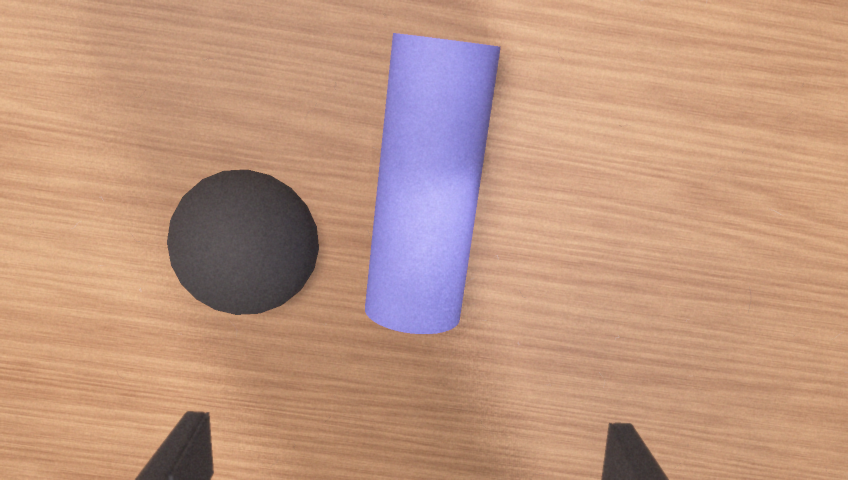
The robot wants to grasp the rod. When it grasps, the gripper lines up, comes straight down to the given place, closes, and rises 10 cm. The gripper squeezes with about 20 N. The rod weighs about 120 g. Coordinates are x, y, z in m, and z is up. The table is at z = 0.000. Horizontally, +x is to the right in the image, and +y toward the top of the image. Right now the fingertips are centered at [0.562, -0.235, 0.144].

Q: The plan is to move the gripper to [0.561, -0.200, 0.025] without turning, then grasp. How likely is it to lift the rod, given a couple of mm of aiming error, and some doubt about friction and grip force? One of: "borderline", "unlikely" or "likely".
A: borderline

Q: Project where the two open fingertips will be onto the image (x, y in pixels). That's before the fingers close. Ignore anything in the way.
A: [299, 172] and [525, 179]

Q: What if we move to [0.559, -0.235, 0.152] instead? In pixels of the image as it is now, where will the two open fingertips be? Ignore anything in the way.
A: [184, 467] and [601, 478]

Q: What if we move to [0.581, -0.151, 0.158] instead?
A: [254, 30] and [793, 48]

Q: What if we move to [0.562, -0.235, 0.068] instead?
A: [283, 305] and [542, 313]

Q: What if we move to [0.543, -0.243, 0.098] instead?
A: [198, 371] and [495, 379]

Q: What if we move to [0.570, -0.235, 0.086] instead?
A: [296, 328] and [578, 336]

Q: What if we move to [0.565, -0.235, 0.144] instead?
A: [225, 442] and [617, 453]
